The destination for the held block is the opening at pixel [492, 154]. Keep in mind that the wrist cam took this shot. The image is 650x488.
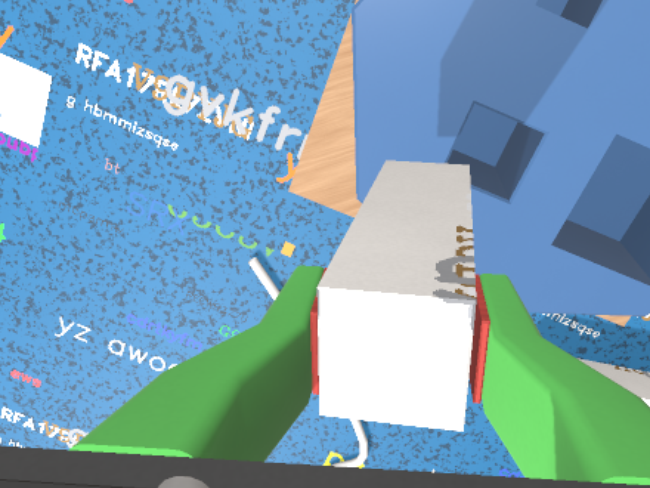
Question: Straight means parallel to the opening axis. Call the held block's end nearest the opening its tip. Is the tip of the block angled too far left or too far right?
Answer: Too far right

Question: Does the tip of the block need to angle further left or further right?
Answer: Further left

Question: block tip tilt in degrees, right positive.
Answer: 3

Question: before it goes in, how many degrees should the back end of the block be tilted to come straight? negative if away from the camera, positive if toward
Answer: -2°

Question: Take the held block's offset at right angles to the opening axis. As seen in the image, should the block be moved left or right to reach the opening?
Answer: Right

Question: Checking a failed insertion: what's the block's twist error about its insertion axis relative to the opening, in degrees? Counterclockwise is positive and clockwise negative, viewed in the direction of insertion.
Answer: 21°

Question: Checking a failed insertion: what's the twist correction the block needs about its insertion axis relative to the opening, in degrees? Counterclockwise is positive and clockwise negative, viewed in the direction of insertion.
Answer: -21°

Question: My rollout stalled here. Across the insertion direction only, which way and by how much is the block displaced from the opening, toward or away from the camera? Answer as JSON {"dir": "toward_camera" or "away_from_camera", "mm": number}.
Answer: {"dir": "away_from_camera", "mm": 2.6}
